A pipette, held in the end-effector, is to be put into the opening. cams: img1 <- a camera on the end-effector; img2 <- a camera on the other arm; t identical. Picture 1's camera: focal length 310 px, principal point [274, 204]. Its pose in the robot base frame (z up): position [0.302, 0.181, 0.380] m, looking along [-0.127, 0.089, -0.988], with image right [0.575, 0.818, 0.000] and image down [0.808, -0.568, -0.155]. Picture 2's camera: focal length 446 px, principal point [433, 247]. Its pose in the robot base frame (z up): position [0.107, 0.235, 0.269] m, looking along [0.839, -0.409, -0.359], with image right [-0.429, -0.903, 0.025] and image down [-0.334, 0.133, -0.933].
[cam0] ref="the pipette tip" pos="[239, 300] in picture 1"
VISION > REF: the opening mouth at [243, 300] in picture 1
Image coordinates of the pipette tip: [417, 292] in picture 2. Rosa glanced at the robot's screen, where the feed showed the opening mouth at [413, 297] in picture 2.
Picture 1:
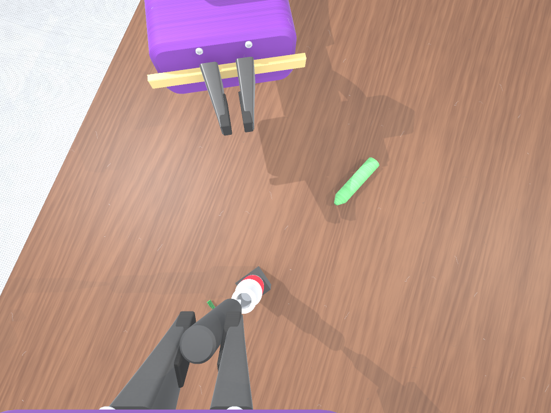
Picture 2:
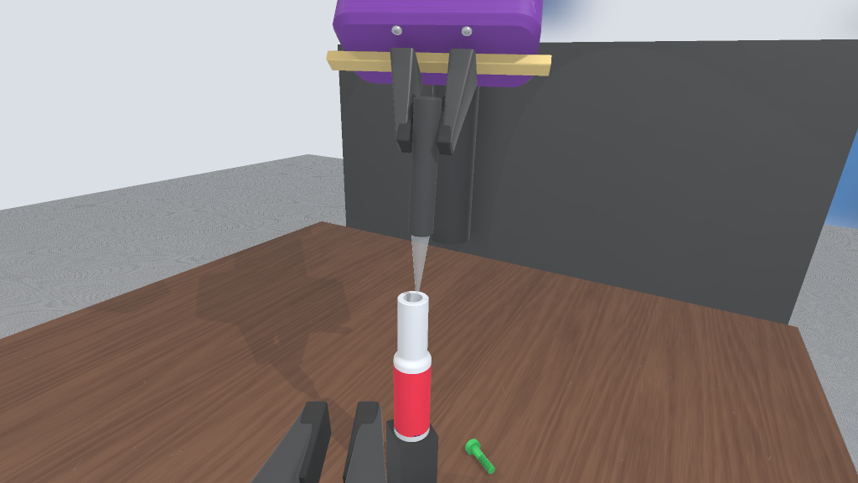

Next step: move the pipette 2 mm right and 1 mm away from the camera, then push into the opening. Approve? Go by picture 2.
Not yet. That move goes the wrong way. Swing the pipette's rear end 2° left, pivoting on its tip. Move the pipette 2 mm left and 1 mm away from the camera. Then guide it straight in.
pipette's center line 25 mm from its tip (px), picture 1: [233, 307]
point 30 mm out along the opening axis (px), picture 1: [239, 308]
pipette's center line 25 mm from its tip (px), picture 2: [419, 251]
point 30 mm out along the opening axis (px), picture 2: [413, 249]
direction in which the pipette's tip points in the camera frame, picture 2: [-0.06, 0.93, 0.36]
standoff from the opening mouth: 4 mm
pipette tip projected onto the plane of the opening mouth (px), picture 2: [417, 298]
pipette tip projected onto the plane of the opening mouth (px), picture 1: [240, 299]
